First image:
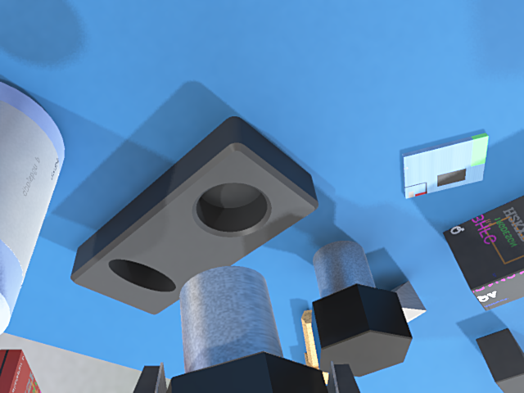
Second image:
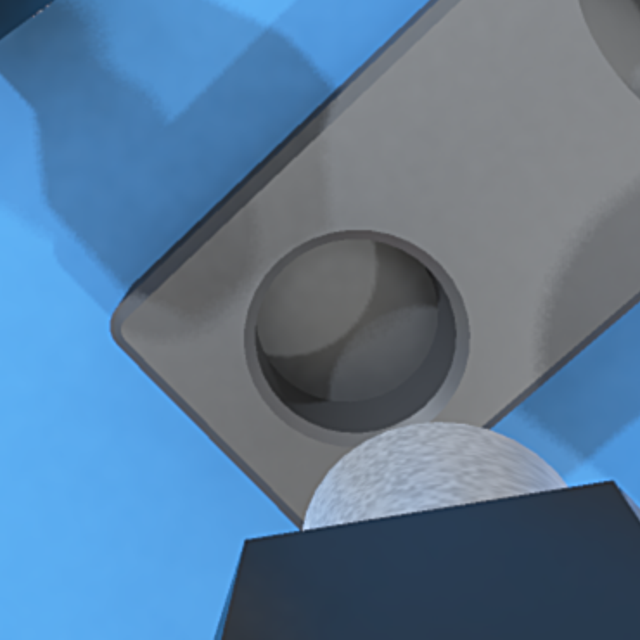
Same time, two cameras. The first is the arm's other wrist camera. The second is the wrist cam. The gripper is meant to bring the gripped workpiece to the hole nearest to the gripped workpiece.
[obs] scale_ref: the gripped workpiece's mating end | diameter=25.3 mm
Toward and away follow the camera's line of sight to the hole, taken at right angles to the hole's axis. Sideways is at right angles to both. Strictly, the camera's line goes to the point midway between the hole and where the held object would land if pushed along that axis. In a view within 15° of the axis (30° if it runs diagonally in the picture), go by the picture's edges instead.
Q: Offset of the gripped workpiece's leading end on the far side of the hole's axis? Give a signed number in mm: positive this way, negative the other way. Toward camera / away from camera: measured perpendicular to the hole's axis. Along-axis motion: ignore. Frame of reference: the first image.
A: -9.1
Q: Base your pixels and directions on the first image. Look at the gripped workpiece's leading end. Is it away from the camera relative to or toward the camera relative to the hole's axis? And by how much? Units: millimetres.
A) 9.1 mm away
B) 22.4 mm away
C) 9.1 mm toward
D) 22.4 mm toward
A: C
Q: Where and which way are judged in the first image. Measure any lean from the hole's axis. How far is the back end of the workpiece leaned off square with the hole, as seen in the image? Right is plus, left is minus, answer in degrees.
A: 5°
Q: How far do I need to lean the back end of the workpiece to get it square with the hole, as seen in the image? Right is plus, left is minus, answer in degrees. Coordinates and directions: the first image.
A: -5°
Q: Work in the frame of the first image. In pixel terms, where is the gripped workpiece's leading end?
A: (223, 292)
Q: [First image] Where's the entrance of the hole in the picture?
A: (232, 211)
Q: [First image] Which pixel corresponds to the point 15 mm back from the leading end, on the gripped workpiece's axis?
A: (231, 340)
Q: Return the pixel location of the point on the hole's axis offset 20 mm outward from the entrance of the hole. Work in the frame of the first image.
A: (234, 255)
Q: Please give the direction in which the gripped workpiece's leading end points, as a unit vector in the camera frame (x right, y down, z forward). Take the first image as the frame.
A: [-0.19, -0.70, 0.69]
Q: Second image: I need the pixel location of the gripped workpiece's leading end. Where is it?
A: (443, 558)
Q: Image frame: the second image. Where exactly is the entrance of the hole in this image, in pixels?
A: (356, 340)
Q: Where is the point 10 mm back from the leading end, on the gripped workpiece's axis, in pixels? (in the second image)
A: (455, 620)
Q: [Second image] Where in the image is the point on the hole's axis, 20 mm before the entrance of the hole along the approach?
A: (374, 388)
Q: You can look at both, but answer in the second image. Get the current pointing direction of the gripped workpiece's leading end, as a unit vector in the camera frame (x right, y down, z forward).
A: [0.17, -0.14, 0.98]
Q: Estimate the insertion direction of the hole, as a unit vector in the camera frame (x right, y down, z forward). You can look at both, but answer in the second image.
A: [0.07, -0.14, 0.99]
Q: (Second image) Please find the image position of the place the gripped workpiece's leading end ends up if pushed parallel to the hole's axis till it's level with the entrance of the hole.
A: (384, 408)
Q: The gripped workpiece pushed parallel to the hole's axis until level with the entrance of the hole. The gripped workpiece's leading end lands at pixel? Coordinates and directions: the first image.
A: (220, 194)
